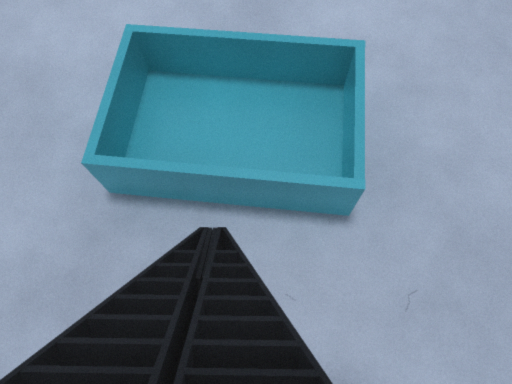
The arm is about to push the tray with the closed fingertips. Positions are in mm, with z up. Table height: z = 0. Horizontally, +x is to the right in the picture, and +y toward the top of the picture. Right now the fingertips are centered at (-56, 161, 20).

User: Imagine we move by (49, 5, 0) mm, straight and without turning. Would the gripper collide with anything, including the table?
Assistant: No

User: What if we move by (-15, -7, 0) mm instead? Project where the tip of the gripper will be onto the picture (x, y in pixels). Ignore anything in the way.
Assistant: (170, 264)

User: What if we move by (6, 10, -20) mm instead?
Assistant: (236, 235)

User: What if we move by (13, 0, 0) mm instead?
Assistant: (251, 246)
